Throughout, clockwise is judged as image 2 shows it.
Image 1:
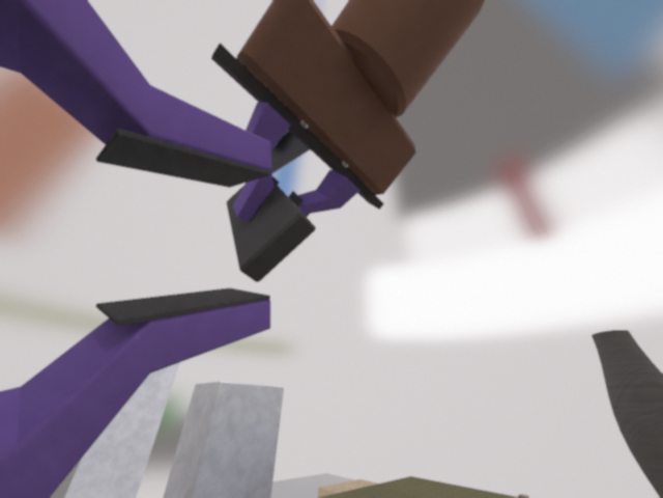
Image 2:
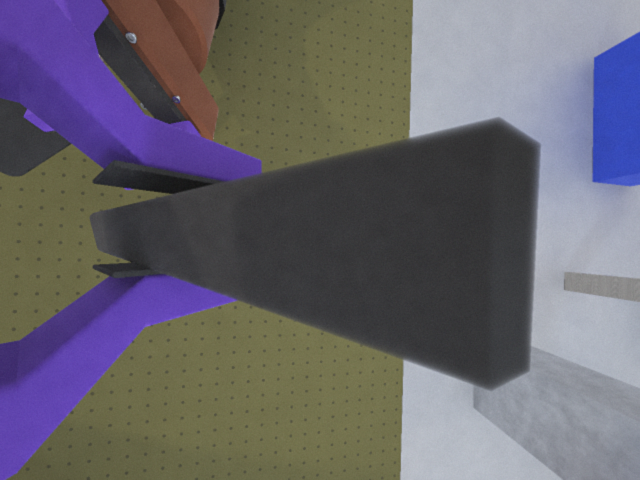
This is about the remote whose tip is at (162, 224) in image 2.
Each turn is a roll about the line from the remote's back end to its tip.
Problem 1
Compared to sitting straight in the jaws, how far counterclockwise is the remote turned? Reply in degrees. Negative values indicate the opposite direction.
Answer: 11.3

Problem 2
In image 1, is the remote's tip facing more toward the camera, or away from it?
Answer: Toward

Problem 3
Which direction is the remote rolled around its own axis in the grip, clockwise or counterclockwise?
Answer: Counterclockwise

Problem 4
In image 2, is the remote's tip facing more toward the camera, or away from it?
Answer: Away
